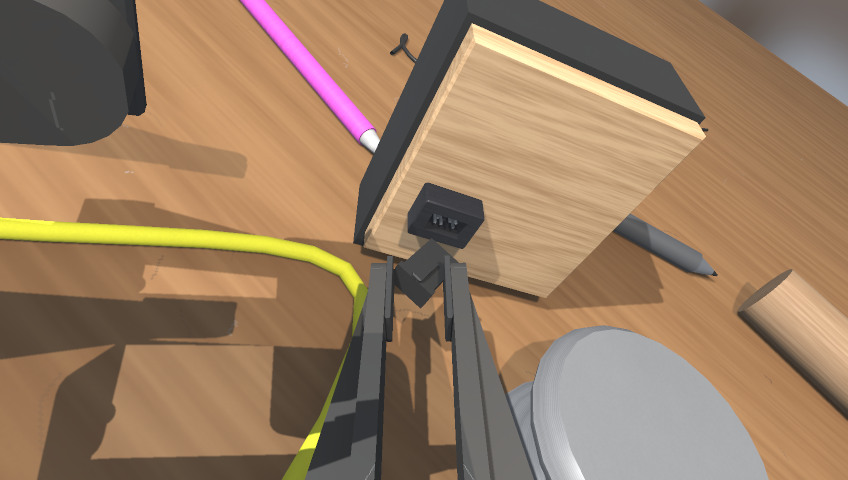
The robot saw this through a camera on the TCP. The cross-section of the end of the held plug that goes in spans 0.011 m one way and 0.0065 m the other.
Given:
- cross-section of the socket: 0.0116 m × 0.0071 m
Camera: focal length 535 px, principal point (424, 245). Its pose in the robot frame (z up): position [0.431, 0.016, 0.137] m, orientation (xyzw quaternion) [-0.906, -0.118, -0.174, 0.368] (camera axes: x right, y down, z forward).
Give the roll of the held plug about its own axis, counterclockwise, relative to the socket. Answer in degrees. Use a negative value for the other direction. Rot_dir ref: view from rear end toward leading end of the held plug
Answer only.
-3
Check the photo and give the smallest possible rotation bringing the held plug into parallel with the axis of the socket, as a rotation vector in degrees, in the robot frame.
[0, 0, 35]
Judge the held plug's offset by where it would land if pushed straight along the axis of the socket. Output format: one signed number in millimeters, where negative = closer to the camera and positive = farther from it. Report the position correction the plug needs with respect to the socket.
-5
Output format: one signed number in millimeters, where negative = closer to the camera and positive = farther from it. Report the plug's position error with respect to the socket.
5
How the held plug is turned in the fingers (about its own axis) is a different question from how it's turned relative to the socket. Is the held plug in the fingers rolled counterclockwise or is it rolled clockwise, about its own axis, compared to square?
Clockwise
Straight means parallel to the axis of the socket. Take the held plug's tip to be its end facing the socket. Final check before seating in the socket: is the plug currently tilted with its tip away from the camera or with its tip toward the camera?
It is tilted with its tip 18° away from the camera.
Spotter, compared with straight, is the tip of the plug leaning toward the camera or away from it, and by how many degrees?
Away from the camera, 18°
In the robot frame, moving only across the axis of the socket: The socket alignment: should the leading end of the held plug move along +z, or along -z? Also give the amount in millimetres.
5 mm +z
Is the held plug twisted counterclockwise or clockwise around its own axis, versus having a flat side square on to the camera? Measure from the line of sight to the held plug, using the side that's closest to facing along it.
Counterclockwise
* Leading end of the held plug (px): (441, 256)
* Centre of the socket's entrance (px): (445, 226)
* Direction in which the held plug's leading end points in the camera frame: [0.51, -0.45, 0.73]
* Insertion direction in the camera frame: [-0.01, -0.73, 0.68]
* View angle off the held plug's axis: 42 degrees
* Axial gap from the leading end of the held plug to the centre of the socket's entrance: 8 mm
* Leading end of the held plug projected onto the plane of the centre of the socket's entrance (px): (440, 237)
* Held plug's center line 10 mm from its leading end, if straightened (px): (442, 282)
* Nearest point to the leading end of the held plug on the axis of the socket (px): (446, 246)
